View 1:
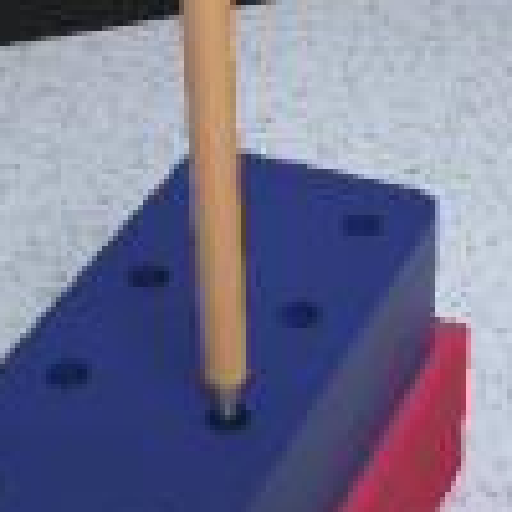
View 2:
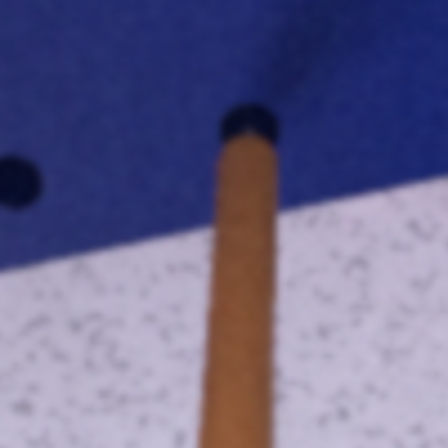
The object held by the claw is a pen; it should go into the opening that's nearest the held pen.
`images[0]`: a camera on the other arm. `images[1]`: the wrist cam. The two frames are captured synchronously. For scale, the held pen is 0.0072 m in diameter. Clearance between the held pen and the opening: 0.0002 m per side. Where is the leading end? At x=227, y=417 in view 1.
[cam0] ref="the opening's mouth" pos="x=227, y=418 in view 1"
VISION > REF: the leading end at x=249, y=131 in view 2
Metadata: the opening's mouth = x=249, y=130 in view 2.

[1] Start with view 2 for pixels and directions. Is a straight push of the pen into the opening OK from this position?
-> Yes. It's lined up and straight, so guide it straight in.
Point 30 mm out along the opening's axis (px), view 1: x=219, y=271
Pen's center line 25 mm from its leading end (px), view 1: x=220, y=296
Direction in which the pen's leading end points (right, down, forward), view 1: [-0.03, 0.83, 0.55]
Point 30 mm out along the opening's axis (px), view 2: x=244, y=243
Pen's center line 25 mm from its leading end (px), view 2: x=245, y=222
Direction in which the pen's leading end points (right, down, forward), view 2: [0.03, -0.44, 0.90]
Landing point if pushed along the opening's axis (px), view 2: x=250, y=130
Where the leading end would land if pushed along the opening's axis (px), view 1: x=227, y=417
